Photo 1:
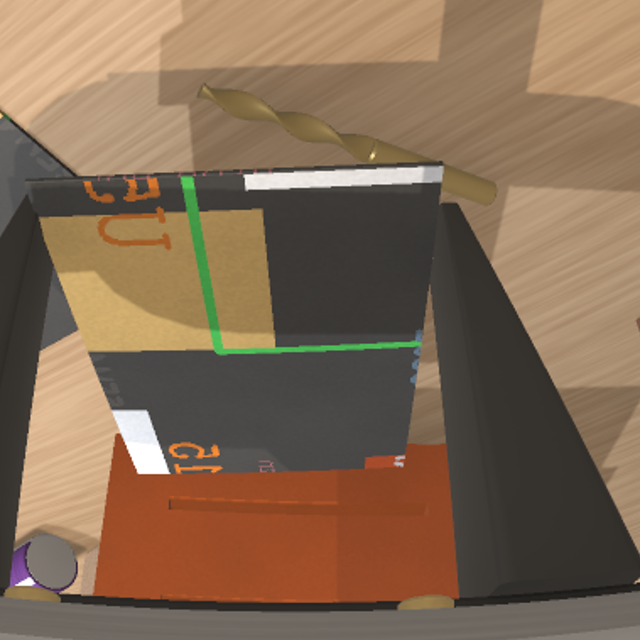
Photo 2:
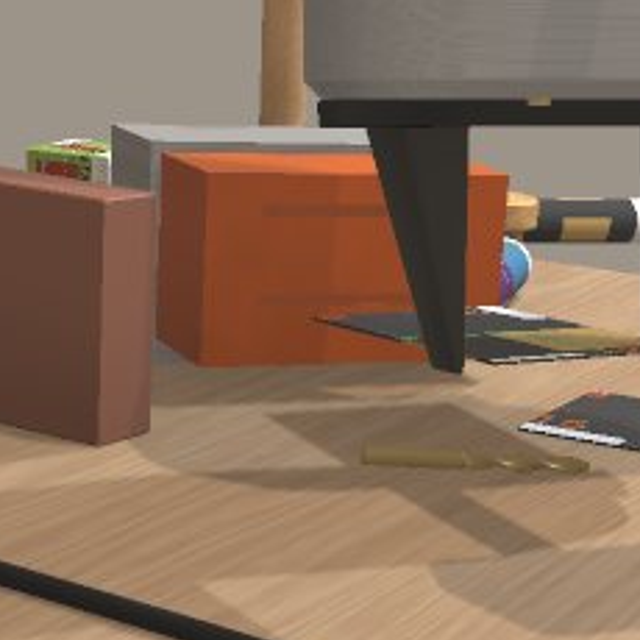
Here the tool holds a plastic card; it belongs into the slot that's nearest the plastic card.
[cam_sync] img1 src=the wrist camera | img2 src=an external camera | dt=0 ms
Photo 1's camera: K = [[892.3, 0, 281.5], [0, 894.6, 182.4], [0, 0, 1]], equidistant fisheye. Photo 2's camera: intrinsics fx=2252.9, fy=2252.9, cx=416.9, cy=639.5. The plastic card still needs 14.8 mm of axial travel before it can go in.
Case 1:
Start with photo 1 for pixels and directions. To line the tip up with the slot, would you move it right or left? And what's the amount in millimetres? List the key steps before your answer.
Tip at (269, 470), slot at (299, 508)
Gap along the axis ≈ 14.8 mm
Pushed straight in, it lands at (267, 504)
Its miss has a component of 31.9 px left
Scale that way ≈ 4.64 px/mm
Offset = 31.9 / 4.64 = 6.9 mm
=> right, 6.9 mm
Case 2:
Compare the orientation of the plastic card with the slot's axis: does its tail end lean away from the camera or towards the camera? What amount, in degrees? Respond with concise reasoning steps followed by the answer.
Tip at (269, 470)
50 mm back along its center line: (250, 333)
If it were straight, that would be at (279, 311)
The difference has a component of 22.5 px towards the camera
At about 4.87 px/mm, that's 22.5 / 4.87 = 4.6 mm
Its tail end leans asin(4.6 / 50) = 5° that way, so its tip points away from the camera
=> towards, 5°
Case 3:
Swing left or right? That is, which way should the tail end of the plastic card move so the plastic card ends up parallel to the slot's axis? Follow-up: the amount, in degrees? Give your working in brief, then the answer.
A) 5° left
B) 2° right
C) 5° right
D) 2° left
Tip at (269, 470)
50 mm back along its center line: (250, 333)
If it were straight, that would be at (279, 311)
The difference has a component of 26.1 px left
At about 6.33 px/mm, that's 26.1 / 6.33 = 4.1 mm
Its tail end leans asin(4.1 / 50) = 5° that way, so its tip points right
=> C
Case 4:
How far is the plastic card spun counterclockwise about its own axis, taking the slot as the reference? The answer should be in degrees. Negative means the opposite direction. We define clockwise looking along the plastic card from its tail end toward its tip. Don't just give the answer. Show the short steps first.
Across its tip, its midline runs from (145, 472) to (396, 465)
Matched to the slot, that would run from (145, 469) to (396, 467)
So it's rolled about 1° counterclockwise
=> 1
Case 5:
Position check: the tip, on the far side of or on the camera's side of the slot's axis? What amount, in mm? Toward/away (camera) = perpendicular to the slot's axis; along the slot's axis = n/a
far side, 0.1 mm
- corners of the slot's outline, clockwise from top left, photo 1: (169, 496), (427, 502), (429, 515), (168, 509)
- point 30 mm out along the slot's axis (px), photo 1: (308, 434)
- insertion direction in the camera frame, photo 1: [-0.04, 0.75, 0.66]
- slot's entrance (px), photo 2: (358, 299)
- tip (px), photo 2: (404, 313)
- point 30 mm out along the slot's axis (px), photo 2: (405, 323)
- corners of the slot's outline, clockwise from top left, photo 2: (258, 295), (454, 292), (453, 304), (258, 307)
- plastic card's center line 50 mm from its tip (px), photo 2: (508, 336)
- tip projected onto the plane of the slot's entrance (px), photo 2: (381, 301)
